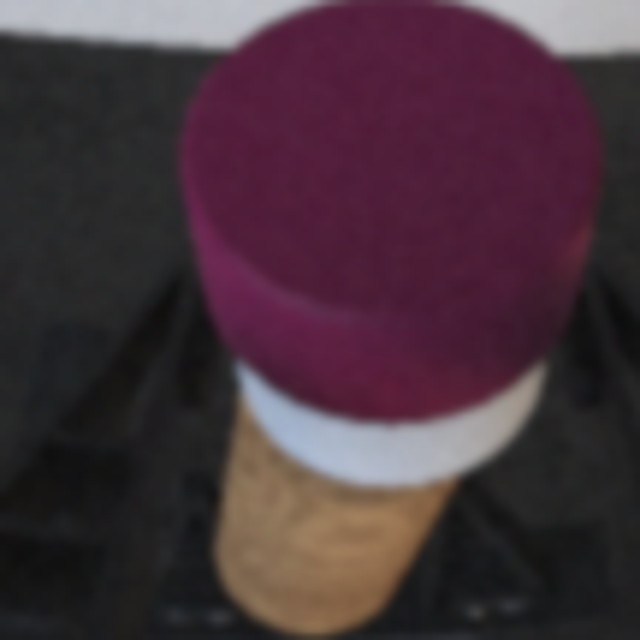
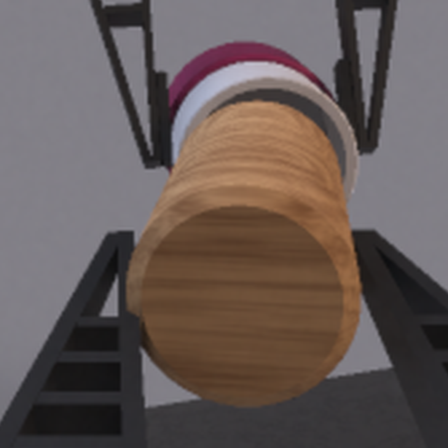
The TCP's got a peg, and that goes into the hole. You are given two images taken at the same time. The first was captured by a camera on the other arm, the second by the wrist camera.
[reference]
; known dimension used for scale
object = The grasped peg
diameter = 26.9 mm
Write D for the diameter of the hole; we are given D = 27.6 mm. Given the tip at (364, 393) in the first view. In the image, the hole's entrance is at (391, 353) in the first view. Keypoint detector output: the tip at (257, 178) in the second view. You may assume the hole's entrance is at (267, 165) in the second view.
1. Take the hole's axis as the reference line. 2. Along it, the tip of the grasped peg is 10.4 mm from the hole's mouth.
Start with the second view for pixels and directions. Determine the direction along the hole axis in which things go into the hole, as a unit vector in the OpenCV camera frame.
[0.06, -0.19, 0.98]

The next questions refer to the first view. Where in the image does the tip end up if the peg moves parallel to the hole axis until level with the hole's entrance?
(363, 354)

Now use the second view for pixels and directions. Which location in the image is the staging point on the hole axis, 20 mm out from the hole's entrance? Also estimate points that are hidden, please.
(282, 192)

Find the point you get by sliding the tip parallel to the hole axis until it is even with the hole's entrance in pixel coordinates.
(250, 165)

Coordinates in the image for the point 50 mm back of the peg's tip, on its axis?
(245, 266)

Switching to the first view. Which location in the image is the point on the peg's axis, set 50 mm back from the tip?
(318, 528)

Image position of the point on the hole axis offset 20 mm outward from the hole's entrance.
(391, 422)
